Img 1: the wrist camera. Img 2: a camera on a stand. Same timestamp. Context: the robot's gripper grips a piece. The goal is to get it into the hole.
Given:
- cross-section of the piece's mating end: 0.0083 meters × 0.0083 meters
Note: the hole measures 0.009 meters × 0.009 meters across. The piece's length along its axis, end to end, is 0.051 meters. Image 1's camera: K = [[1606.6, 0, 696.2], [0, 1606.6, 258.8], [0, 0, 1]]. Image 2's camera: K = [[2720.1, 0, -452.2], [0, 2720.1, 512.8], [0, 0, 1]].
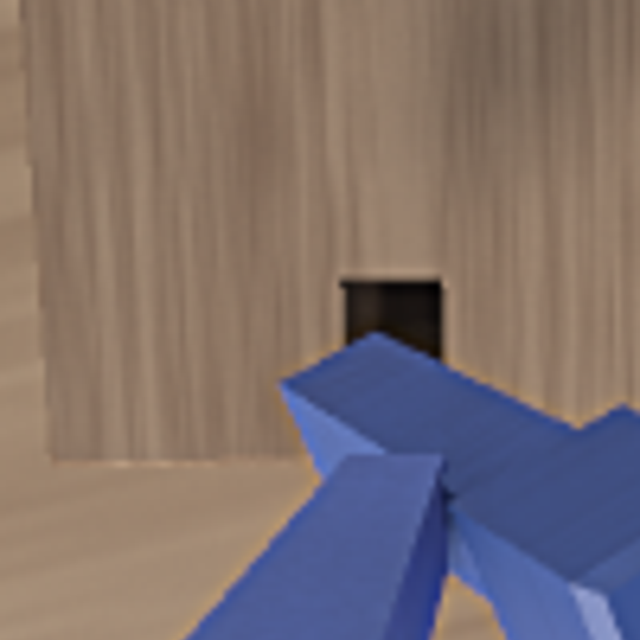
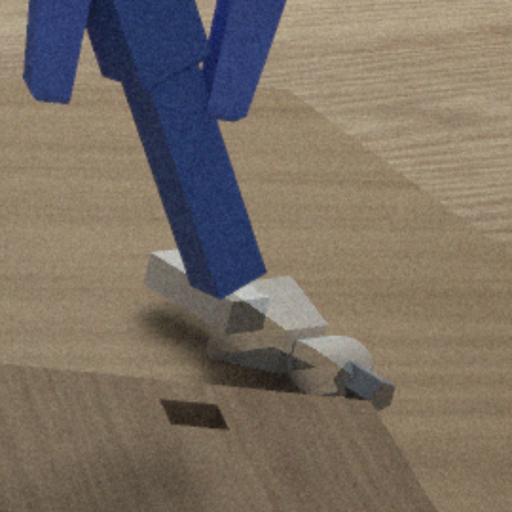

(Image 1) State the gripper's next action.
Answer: Tilt the piece's tail end 29° left, pivoting on its tip. Turn it 21° clockwise, as seen from its tail end. Move the piece 1 mm right and 1 mm toward the top of the picture. Then guide it straight in.

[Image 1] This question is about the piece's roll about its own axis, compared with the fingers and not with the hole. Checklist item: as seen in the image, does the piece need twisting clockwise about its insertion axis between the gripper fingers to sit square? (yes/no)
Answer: Yes

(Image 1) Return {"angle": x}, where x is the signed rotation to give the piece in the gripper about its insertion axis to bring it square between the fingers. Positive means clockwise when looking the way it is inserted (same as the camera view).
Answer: {"angle": 21}

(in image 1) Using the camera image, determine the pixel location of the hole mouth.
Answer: (393, 328)

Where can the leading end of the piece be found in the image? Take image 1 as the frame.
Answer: (348, 404)

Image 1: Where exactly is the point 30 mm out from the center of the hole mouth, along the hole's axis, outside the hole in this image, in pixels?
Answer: (338, 416)

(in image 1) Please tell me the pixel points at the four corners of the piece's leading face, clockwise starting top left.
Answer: (277, 382), (375, 332), (414, 424), (320, 477)

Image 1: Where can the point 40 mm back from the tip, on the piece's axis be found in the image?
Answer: (603, 558)

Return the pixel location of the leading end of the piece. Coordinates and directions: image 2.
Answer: (228, 279)

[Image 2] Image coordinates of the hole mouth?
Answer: (194, 414)

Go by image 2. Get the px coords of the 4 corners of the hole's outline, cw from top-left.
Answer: (159, 398), (217, 404), (229, 430), (170, 424)

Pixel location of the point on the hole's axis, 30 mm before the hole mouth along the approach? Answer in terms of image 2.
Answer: (238, 231)

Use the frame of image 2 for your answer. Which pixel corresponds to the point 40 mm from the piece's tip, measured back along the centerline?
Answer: (148, 40)

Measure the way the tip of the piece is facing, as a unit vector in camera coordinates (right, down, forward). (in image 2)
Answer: [0.39, 0.81, 0.43]

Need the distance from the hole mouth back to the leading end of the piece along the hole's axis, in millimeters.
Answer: 22 mm

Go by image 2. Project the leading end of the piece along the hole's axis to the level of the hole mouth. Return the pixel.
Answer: (196, 411)

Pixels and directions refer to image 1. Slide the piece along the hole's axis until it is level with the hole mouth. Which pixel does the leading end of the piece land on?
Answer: (386, 342)

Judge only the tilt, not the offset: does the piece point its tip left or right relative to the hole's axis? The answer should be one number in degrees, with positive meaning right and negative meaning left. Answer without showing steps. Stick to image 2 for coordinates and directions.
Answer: 28

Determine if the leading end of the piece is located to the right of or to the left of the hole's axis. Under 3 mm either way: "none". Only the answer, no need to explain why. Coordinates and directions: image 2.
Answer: none
